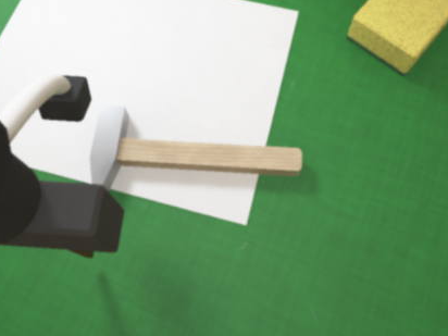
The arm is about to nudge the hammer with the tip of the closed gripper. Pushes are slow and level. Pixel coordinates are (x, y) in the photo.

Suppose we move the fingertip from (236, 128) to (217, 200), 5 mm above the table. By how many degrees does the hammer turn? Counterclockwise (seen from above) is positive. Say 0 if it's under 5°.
-27
